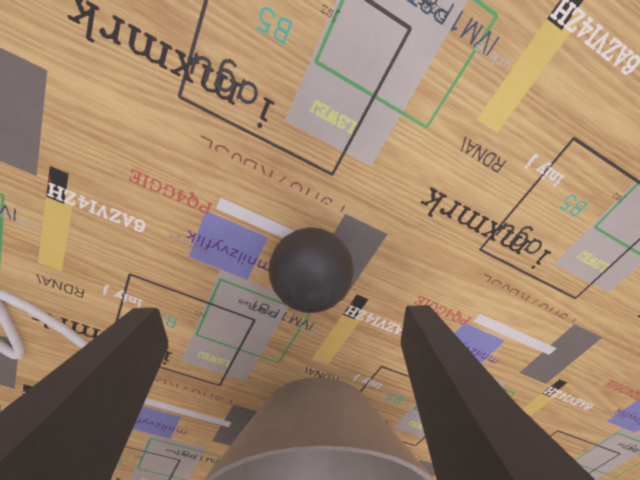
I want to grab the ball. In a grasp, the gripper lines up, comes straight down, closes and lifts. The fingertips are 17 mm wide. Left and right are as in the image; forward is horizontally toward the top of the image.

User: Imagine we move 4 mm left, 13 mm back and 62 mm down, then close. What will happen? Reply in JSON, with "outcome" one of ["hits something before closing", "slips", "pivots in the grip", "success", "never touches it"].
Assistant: {"outcome": "success"}
